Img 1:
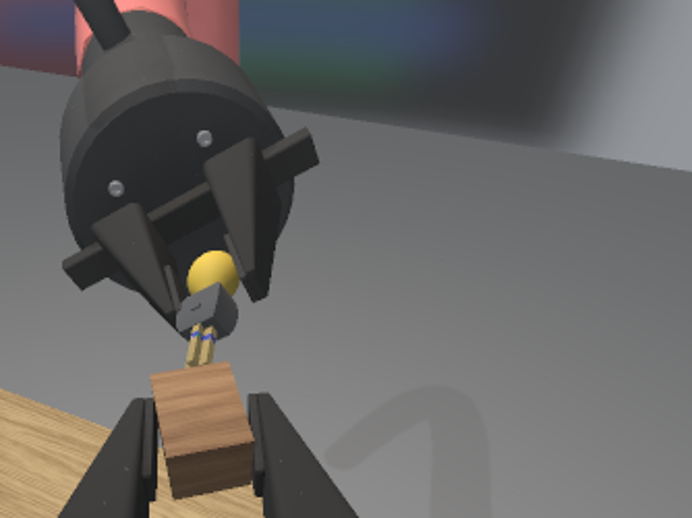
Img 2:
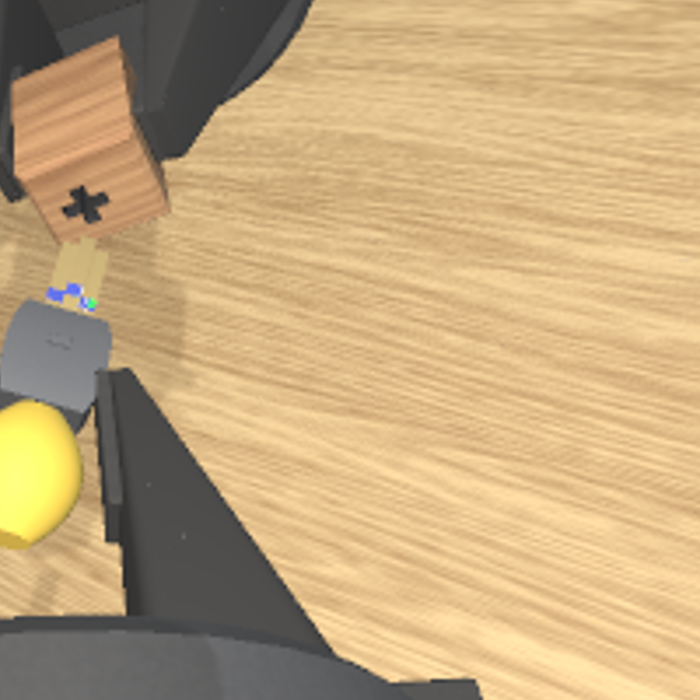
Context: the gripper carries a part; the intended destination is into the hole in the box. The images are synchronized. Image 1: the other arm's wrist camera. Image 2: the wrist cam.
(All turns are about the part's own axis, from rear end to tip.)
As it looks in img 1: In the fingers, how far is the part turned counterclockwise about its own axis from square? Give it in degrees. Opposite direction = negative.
10
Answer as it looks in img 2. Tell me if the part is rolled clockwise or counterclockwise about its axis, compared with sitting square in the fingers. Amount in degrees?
Clockwise, 10 degrees
